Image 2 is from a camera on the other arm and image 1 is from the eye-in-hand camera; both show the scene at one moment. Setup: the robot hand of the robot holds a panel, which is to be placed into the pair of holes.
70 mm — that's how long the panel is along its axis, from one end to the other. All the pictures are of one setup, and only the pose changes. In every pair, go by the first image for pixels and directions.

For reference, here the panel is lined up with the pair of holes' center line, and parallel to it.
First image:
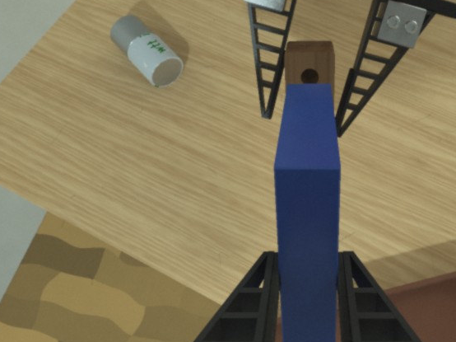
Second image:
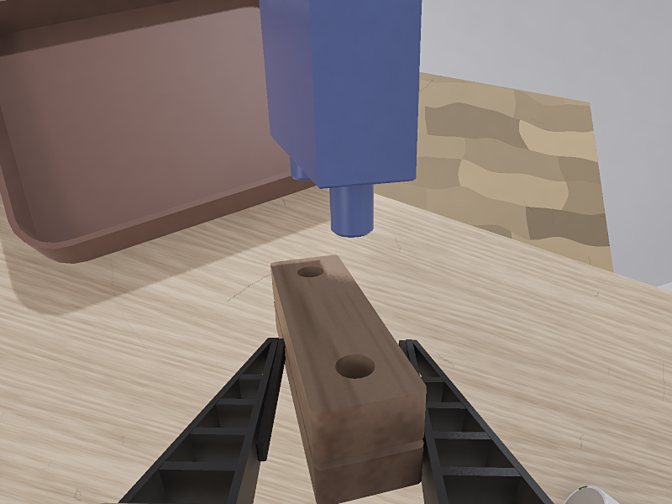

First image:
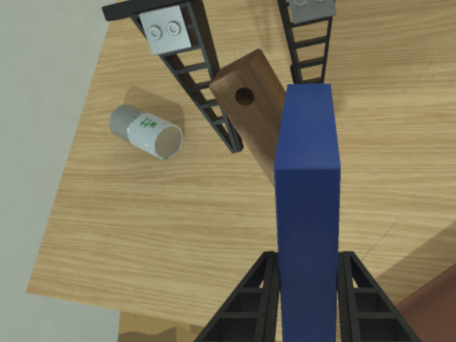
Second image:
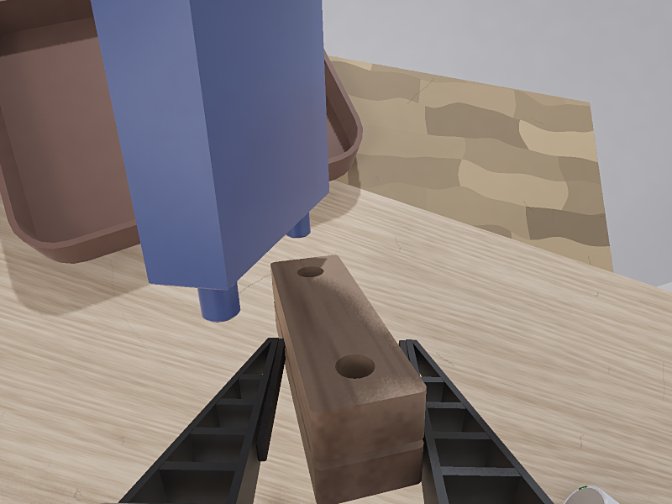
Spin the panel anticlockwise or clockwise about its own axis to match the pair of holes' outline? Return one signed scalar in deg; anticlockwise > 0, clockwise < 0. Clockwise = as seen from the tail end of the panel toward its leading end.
27
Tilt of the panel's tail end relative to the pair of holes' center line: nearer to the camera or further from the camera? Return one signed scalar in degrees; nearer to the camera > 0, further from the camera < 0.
0
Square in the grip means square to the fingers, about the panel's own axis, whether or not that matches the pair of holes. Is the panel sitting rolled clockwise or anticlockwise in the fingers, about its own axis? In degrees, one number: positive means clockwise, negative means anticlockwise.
0
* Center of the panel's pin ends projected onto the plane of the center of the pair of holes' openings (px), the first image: (309, 144)
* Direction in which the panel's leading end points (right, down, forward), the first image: [0.01, -0.46, 0.89]
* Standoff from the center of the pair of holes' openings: 10 mm

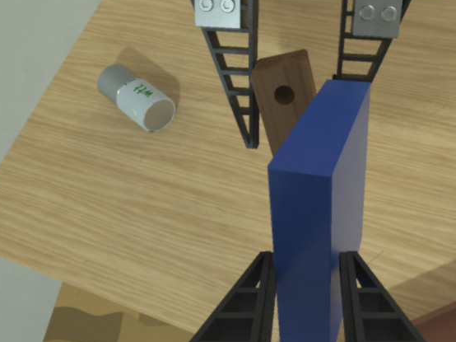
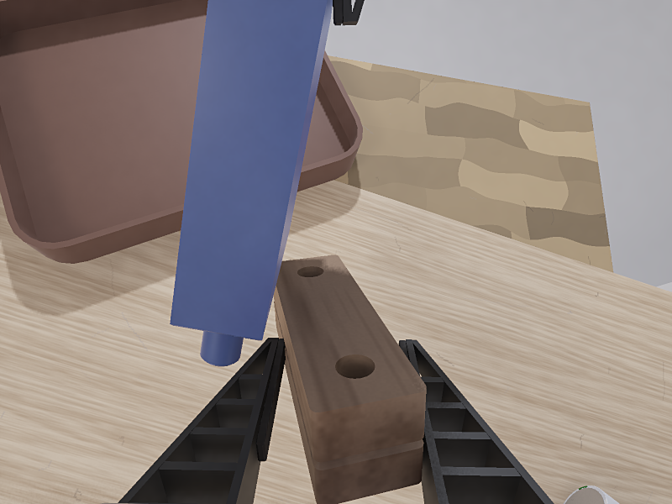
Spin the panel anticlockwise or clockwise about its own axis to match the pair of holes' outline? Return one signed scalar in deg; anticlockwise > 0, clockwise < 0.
12
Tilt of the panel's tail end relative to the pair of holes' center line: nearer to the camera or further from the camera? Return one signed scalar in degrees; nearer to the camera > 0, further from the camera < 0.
-2
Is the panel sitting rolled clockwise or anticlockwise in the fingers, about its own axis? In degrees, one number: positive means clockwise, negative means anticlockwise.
0
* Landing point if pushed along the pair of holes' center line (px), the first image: (350, 149)
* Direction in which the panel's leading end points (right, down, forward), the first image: [0.26, -0.48, 0.84]
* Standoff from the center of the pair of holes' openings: 3 mm

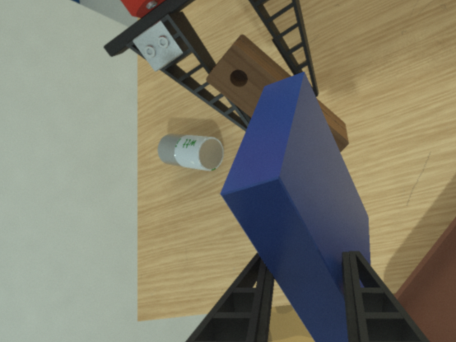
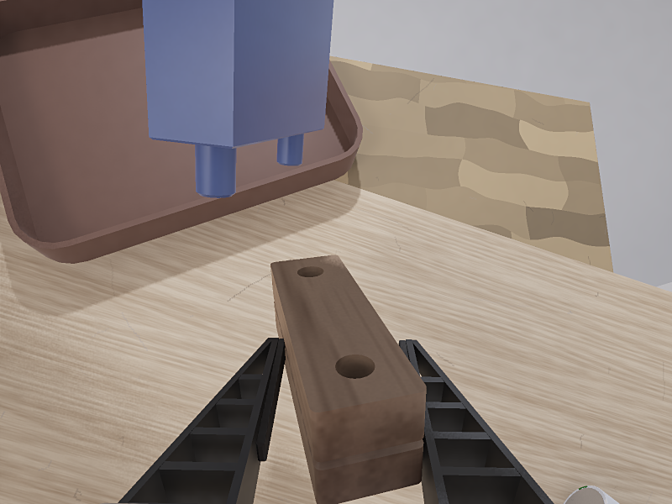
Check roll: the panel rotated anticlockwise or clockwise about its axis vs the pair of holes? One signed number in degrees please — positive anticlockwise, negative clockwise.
-25
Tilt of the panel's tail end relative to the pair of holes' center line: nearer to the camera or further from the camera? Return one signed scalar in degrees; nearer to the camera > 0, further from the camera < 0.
-6
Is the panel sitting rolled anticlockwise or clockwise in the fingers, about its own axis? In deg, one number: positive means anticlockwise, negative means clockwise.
22
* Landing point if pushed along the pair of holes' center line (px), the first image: (321, 113)
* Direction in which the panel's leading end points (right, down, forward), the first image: [0.08, -0.54, 0.84]
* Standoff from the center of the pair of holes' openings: 31 mm
